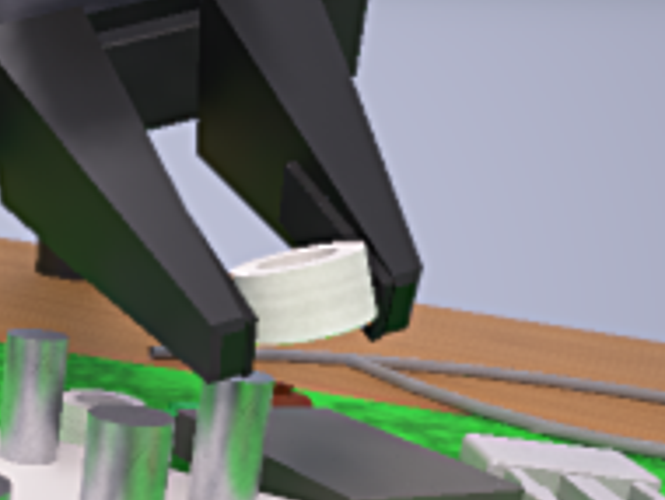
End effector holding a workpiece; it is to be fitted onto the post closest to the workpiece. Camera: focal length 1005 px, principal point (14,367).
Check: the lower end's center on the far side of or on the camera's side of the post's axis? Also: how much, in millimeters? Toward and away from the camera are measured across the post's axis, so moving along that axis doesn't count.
Unclear from this view: probably between 13 mm to the camera's side and 0 mm. I'd look again from closer, or from another side.

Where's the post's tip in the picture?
(238,374)

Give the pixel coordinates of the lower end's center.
(309,327)

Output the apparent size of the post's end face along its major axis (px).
72

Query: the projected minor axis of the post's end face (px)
14

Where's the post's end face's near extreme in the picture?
(236,381)

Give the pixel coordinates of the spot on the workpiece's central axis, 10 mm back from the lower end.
(298,266)

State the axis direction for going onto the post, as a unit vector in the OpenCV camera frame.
[-0.08, 0.97, 0.21]

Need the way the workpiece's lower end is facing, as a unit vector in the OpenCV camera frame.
[0.24, 0.95, 0.18]

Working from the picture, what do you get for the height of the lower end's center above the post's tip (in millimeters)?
11

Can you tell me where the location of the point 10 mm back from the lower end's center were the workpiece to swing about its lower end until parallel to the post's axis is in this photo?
(319,265)

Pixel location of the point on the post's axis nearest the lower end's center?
(247,313)

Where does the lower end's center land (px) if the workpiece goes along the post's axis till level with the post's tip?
(300,391)
